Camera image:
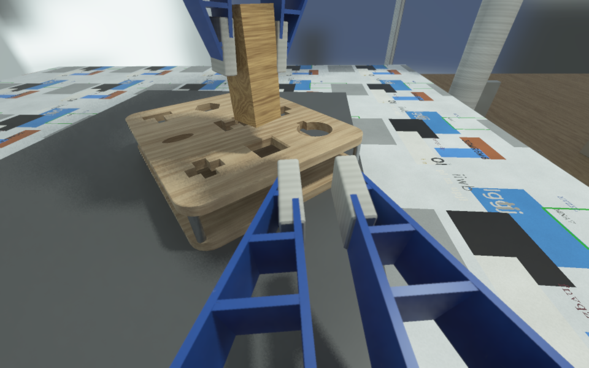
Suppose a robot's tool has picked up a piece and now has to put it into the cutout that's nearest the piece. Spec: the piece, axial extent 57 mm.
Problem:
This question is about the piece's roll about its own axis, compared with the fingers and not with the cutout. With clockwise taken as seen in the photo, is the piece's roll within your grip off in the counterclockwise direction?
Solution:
Yes

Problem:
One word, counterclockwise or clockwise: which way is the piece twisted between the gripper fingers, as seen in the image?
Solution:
counterclockwise

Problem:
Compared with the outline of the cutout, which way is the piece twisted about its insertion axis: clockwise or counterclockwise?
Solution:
It's twisted counterclockwise.

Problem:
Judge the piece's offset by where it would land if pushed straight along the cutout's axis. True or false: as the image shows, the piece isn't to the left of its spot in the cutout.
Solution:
False

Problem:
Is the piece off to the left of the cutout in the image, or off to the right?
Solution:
It's off to the left.

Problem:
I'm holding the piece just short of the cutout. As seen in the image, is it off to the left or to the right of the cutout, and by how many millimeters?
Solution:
To the left, 3.9 mm

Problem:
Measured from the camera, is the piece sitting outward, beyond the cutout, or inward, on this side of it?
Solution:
Outward

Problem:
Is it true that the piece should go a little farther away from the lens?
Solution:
No

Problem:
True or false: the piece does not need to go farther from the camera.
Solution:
True
